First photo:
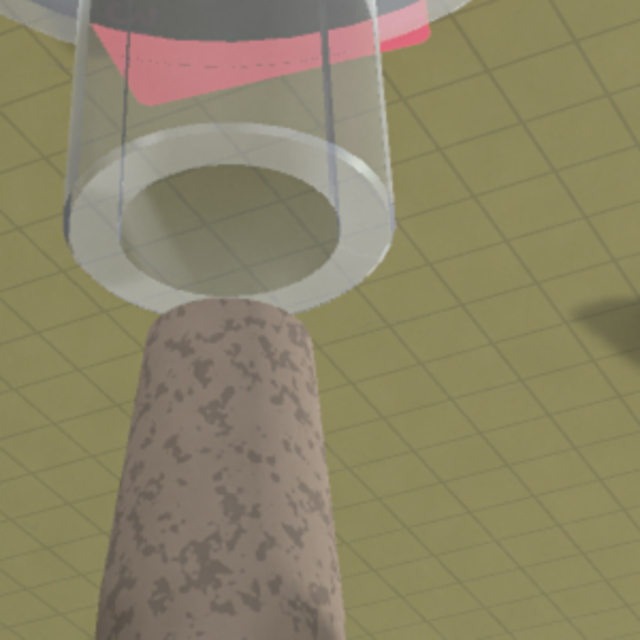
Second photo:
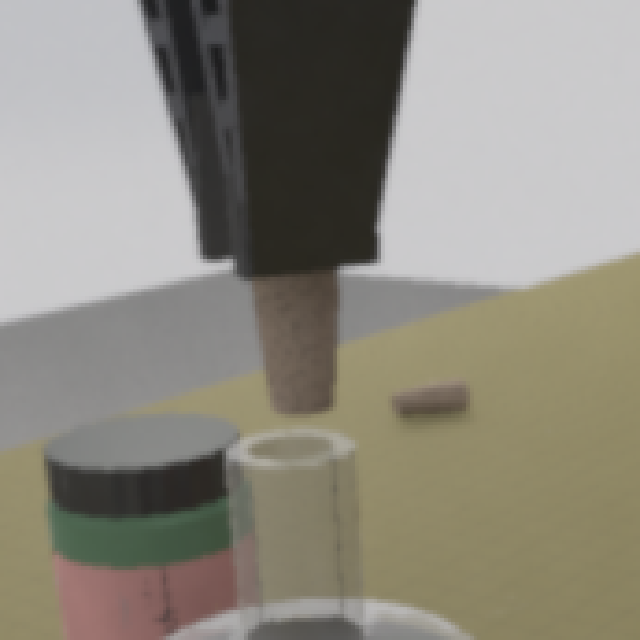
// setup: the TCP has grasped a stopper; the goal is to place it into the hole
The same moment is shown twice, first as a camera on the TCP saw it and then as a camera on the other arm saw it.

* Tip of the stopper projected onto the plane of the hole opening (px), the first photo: (228, 258)
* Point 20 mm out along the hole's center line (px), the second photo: (280, 318)
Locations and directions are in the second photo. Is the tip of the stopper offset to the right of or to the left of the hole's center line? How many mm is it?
2.5 mm right
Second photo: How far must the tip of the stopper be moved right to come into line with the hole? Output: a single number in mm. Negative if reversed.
-2.5
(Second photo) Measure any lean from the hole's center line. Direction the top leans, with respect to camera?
Toward the camera.
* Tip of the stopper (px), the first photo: (229, 344)
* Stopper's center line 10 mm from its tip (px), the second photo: (299, 343)
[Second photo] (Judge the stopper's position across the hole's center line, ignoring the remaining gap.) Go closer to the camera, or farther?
Closer.
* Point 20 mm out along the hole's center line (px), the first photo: (231, 551)
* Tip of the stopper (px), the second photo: (303, 406)
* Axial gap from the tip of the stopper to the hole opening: 6.0 mm
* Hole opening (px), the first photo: (228, 233)
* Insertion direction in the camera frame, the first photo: [0.00, -0.68, 0.73]
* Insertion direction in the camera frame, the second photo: [0.06, 0.92, 0.38]
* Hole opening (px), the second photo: (289, 447)
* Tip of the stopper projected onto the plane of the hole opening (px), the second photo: (305, 444)
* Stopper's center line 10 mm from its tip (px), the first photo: (224, 504)
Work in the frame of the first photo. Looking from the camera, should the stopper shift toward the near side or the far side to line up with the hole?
Near side
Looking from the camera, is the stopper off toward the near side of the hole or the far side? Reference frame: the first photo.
Far side
